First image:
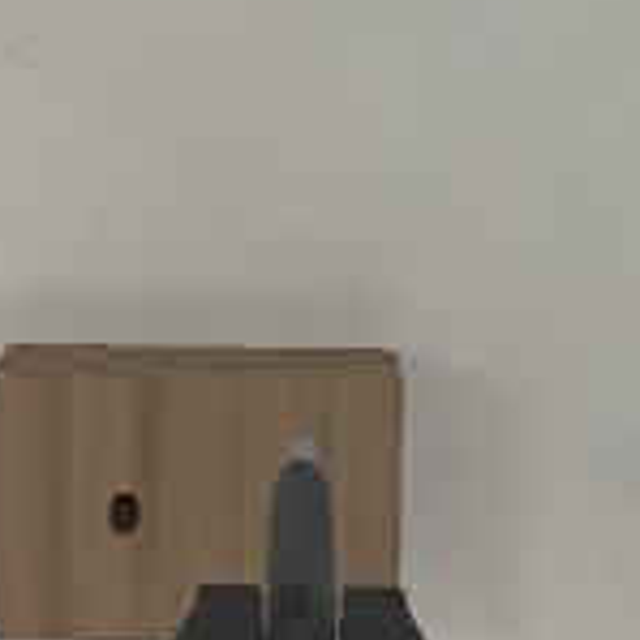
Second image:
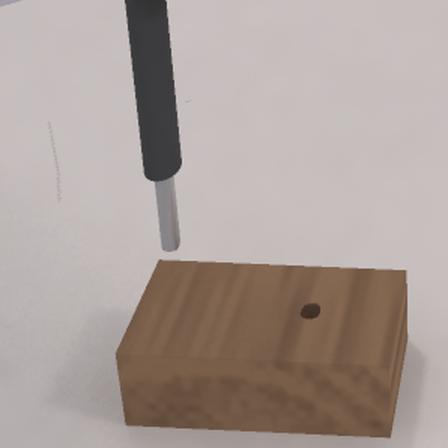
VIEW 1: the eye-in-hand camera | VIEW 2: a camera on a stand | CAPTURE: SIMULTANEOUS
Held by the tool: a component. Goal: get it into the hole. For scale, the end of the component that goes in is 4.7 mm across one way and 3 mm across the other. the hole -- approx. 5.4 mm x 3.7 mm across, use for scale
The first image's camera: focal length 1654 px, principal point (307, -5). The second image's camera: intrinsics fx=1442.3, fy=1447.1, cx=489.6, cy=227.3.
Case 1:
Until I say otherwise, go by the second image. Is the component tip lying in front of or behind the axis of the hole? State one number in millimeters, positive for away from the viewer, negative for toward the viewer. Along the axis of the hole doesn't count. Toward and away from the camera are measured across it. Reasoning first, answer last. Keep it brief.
The second image: tip at (171, 245), hole at (310, 310)
The first image: tip at (302, 458), hole at (123, 514)
Let g be the gap along the axis, d the offset away from the second image's camera, and s the offset to the right in the second image
s ≈ -24.7 mm
In the second image it looks 13.3 mm out along the axis: 0.83 g + 0.56 d + 0.03 s = 13.3
In the first image it looks -11.2 mm out along the axis: 0.34 g + 0.8 d + 0.49 s = -11.2
Solving: g = 22.7 mm, d = -8.5 mm
Answer: -8.5
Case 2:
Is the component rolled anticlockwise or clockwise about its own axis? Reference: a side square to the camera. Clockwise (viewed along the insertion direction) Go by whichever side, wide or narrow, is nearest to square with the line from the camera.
clockwise
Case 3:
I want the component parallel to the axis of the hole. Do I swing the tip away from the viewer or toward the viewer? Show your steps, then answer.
Tip at (171, 245)
30 mm back along its center line: (155, 91)
If it were straight, that would be at (154, 94)
The difference has a component of 2.9 px away from the viewer
At about 2.55 px/mm, that's 2.9 / 2.55 = 1.1 mm
Its tail end leans asin(1.1 / 30) = 2° that way, so its tip points toward the viewer
Answer: away
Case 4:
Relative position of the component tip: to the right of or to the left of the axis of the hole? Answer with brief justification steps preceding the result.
Tip at (171, 245), hole at (310, 310)
Gap along the axis ≈ 22.9 mm
Pushed straight in, it lands at (183, 349)
Its miss has a component of 130.3 px to the left
Scale that way ≈ 5.28 px/mm
Offset = 130.3 / 5.28 = 24.7 mm
Answer: left
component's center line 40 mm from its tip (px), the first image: (300, 622)
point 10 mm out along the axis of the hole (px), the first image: (114, 543)
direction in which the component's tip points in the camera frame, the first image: [0.00, -0.07, 1.00]
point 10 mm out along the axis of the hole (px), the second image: (308, 267)
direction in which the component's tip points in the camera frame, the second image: [-0.02, 0.88, 0.48]
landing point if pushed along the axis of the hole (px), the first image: (303, 400)
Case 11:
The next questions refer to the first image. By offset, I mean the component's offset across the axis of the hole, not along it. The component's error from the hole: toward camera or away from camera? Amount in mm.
Toward camera, 18.1 mm.
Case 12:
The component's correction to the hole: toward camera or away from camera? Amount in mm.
Away from camera, 18.1 mm.
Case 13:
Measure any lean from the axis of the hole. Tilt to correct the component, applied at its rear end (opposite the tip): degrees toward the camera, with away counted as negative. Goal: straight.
2°
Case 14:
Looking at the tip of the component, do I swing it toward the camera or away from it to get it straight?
Away
